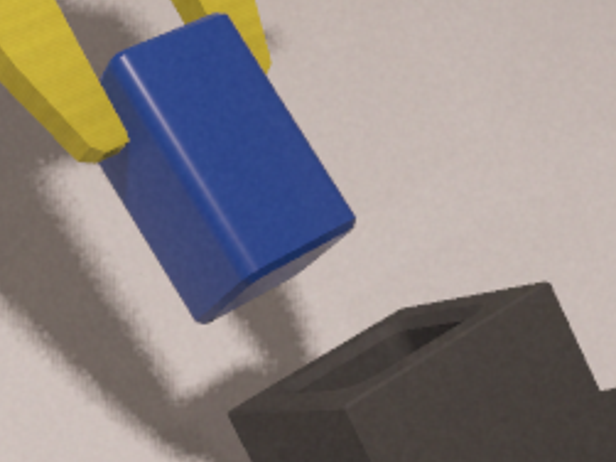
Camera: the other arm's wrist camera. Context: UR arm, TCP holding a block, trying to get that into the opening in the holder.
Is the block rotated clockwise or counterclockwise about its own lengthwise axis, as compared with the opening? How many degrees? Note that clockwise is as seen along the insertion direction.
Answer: Counterclockwise, 6°
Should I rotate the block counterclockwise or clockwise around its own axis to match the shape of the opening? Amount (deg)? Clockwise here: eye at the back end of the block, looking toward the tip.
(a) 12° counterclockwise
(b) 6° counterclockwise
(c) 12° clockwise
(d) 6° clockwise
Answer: d
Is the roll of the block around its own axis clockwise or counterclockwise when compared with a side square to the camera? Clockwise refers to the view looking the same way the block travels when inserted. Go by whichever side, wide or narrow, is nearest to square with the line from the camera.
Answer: Counterclockwise
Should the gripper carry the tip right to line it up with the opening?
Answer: Yes
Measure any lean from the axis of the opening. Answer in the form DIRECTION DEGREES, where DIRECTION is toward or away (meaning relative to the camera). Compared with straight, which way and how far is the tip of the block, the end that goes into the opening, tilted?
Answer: toward 11
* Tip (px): (277, 277)
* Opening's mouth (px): (376, 350)
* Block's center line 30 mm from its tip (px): (160, 90)
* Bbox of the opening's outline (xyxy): [279, 306, 481, 389]
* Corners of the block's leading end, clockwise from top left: (201, 327), (254, 281), (358, 225), (297, 274)
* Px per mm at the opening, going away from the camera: 1.5
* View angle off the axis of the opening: 79°
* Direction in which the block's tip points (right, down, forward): [0.51, 0.85, -0.09]
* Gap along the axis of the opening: 13.9 mm
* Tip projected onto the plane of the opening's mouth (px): (323, 370)
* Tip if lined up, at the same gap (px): (329, 254)
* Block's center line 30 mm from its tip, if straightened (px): (175, 71)
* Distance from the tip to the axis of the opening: 8.0 mm
